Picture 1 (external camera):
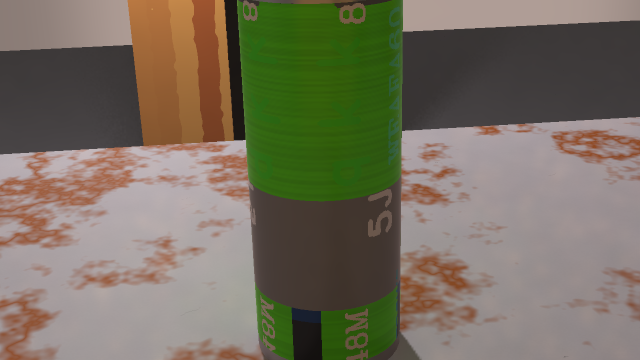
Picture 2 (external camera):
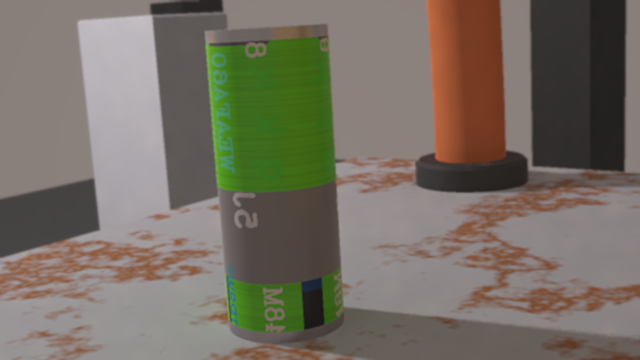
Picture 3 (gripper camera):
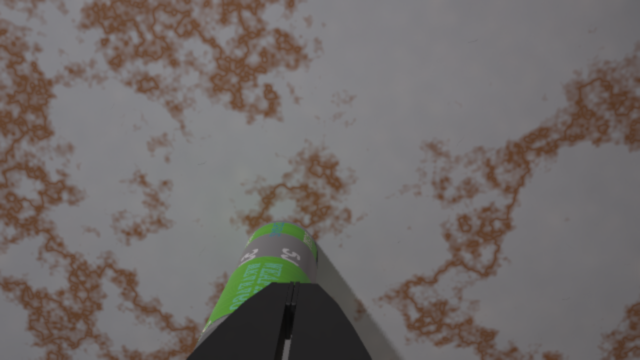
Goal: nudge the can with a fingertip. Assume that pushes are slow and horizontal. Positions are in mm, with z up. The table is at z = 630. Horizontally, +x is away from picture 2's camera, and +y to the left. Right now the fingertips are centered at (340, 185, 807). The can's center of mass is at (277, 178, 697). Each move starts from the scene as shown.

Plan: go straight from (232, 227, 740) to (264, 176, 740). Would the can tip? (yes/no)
yes

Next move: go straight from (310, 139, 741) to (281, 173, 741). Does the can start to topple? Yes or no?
Yes

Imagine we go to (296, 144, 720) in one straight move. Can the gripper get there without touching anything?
No.

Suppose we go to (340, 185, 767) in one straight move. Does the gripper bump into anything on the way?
No
